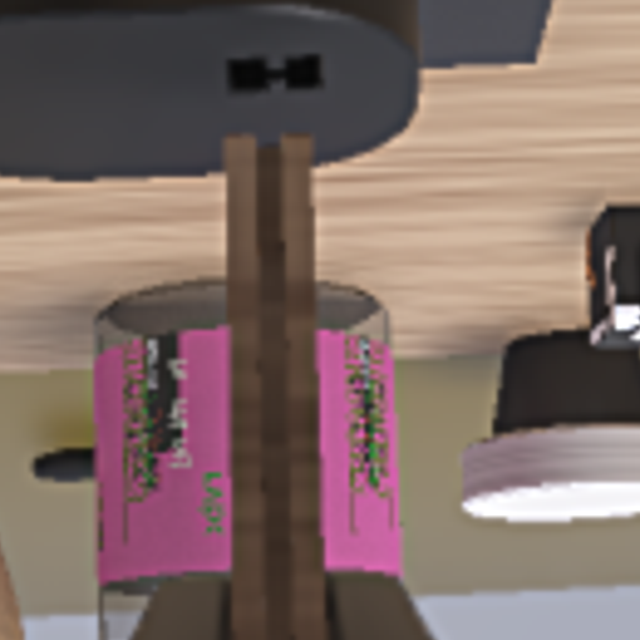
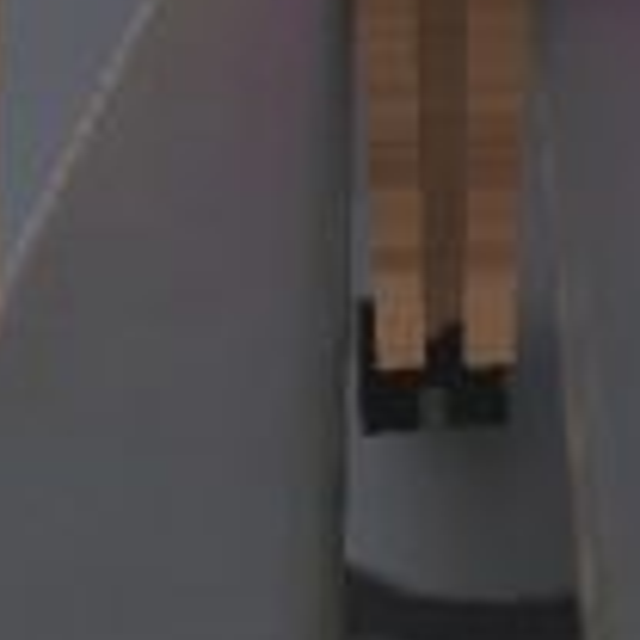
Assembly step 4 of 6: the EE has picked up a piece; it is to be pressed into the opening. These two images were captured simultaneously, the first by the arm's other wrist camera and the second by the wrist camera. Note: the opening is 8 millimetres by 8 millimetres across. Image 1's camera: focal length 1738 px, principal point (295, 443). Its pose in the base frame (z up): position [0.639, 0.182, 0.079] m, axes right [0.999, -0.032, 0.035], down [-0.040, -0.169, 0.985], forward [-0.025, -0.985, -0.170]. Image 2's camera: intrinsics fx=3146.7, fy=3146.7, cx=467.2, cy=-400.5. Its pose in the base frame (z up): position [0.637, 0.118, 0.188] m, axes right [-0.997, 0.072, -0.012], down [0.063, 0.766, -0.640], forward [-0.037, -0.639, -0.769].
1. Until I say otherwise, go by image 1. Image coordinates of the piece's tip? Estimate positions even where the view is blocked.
(268, 150)
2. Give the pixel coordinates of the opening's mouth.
(275, 75)
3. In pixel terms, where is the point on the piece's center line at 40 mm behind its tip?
(278, 602)
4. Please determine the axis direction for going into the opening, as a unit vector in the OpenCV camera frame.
[-0.04, -0.98, 0.17]
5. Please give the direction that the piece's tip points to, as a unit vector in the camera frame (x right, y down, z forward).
[-0.03, -0.97, 0.25]
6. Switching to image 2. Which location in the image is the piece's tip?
(443, 304)
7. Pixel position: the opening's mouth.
(431, 360)
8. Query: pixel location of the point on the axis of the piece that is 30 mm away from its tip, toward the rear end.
(440, 61)
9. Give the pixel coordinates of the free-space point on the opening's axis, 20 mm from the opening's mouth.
(423, 188)
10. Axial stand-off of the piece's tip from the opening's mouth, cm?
0.68 cm
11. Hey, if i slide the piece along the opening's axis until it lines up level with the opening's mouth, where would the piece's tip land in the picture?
(445, 360)
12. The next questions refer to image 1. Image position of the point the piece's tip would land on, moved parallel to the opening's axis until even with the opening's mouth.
(266, 76)
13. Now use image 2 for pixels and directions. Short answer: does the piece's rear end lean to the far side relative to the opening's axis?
no
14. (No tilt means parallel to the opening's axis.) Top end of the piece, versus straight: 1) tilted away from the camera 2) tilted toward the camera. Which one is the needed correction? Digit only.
1
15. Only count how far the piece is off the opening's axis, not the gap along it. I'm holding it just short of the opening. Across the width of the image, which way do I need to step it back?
To the left.
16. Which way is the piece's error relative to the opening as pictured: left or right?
Right
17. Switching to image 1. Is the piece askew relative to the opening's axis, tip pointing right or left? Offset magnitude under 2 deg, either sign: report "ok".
ok
